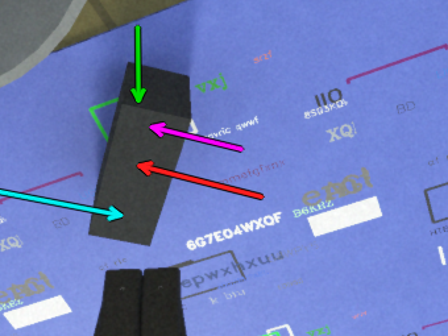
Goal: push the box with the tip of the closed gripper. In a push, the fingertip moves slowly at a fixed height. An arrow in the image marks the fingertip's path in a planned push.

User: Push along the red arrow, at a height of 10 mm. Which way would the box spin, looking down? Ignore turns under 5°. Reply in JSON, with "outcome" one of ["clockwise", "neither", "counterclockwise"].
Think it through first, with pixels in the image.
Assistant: The push goes from (261, 196) to (139, 165).
In the image, it goes mostly left.
The center of mass is at (139, 154). Projected to the push's height, it's at (139, 145).
The push's line passes below the center of mass.
Pushing left, below the center of mass, turns it clockwise.
Answer: {"outcome": "clockwise"}
